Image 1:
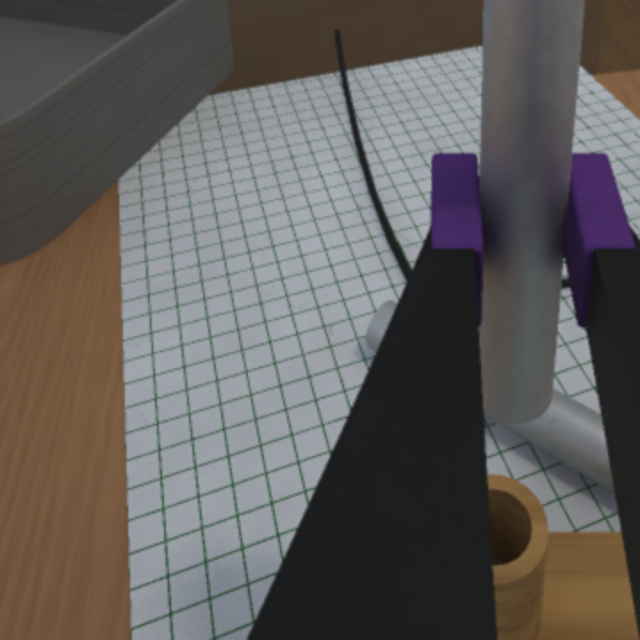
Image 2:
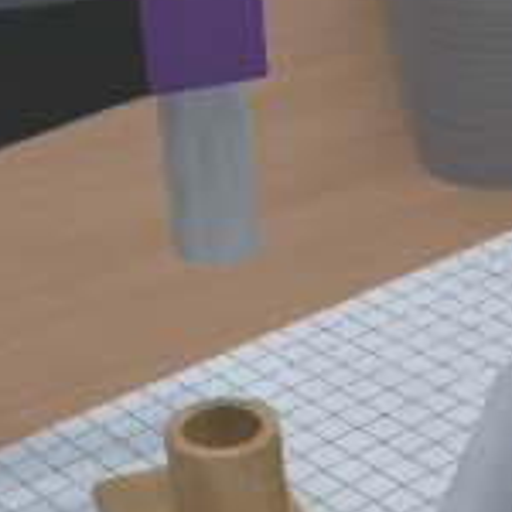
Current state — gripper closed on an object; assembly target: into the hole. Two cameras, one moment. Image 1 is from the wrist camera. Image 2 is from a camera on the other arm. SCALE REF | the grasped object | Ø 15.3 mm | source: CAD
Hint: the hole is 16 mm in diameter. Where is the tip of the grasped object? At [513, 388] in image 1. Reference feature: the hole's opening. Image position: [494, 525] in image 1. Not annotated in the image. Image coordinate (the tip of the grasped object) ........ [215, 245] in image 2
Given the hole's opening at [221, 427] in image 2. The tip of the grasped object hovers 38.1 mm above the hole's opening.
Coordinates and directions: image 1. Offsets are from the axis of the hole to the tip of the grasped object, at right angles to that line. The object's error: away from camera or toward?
Away from the camera.

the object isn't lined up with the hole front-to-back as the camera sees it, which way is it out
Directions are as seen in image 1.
back, away from the camera

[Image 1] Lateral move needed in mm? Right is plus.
-3 mm

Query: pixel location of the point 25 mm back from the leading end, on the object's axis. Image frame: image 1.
[518, 290]

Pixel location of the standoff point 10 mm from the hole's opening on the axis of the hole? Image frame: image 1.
[495, 494]

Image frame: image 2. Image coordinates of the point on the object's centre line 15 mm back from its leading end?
[206, 163]

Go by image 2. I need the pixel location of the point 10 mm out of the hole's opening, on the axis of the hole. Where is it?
[216, 381]

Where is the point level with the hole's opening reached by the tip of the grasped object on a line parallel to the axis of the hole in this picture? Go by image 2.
[235, 431]

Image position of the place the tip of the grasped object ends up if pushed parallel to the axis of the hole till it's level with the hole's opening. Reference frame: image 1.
[506, 516]

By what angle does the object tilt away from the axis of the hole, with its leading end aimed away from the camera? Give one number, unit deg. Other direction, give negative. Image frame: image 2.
0
